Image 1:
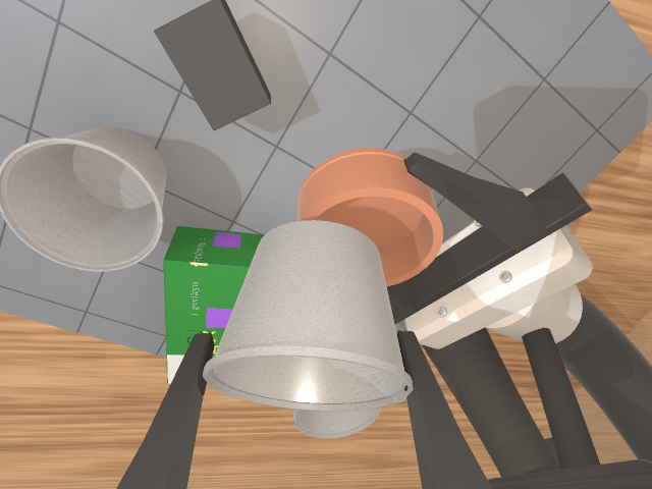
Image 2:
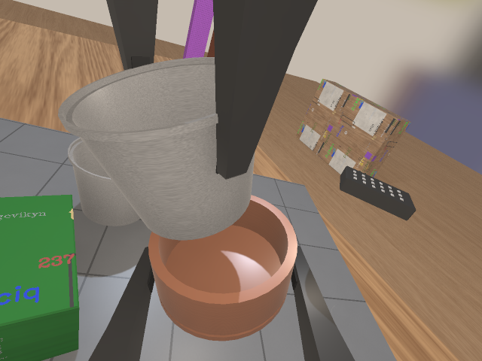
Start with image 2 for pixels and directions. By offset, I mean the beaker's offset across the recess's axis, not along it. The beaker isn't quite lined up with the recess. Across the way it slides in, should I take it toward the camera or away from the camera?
toward

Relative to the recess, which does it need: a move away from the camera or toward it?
toward

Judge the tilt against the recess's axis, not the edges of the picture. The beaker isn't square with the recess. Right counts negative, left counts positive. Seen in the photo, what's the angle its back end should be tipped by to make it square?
-9°

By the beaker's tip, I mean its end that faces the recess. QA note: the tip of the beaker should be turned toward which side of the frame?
Left

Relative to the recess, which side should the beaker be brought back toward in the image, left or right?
Right

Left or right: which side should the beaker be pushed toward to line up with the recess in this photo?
right

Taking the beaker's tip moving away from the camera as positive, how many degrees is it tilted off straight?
2°

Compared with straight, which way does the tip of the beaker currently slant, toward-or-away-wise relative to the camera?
Away from the camera
